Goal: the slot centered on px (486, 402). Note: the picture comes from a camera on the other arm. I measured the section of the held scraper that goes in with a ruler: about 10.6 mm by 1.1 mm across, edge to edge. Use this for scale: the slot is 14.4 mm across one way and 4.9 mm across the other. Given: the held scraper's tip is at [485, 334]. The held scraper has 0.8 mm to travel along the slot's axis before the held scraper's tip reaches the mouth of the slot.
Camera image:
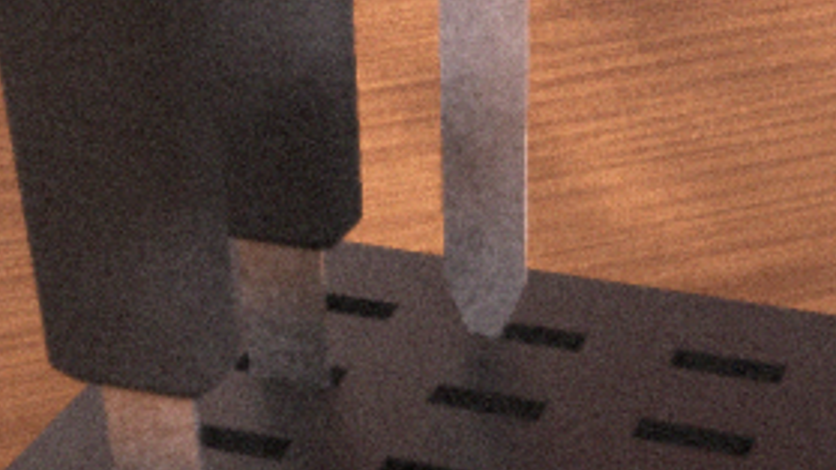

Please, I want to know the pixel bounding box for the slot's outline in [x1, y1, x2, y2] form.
[424, 383, 548, 421]
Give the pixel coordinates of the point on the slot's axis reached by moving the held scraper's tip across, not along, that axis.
[486, 396]
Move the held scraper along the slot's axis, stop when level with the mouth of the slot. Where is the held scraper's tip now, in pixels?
[485, 340]
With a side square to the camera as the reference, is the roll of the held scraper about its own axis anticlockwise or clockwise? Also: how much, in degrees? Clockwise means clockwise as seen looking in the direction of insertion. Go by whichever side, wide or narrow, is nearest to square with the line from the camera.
18.6° clockwise
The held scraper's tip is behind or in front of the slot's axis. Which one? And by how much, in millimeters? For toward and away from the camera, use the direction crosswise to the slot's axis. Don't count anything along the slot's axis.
15.6 mm behind
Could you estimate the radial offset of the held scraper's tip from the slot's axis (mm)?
15.6
